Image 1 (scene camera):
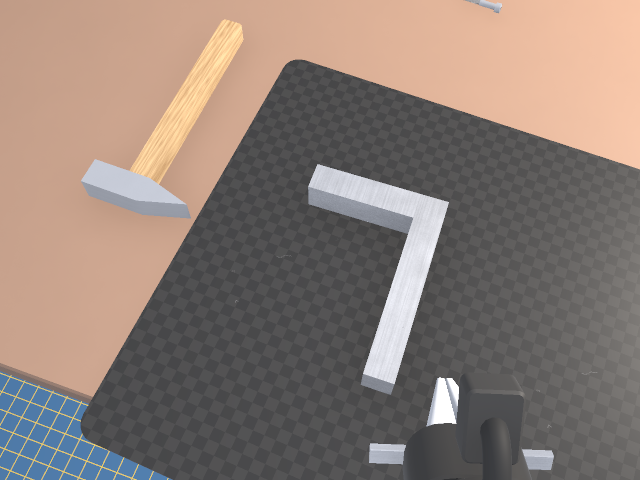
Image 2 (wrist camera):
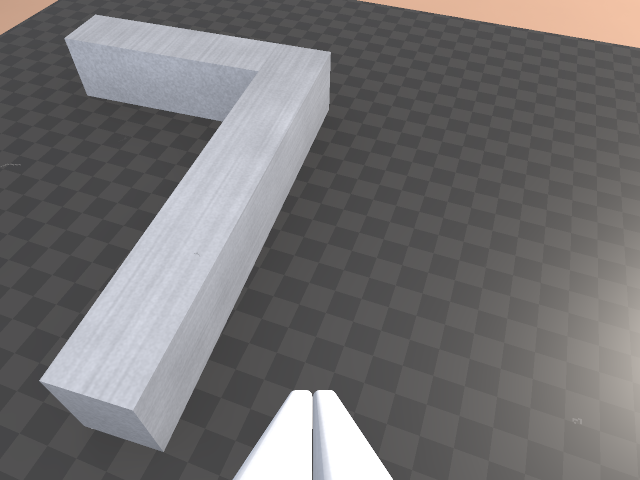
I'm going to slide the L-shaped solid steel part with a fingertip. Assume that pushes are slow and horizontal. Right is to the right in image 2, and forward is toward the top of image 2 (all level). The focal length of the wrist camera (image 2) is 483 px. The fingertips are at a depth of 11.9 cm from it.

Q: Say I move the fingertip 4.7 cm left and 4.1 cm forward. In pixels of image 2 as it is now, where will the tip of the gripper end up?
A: (157, 270)

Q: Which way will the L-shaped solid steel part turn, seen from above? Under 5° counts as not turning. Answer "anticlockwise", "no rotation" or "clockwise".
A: clockwise
